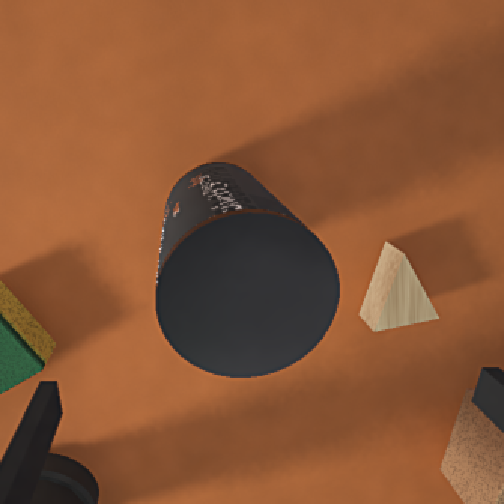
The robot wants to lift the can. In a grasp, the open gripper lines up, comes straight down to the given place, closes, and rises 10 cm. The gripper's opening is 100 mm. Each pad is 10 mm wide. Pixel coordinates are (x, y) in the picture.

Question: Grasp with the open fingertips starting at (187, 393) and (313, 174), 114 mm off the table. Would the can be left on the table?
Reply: No.
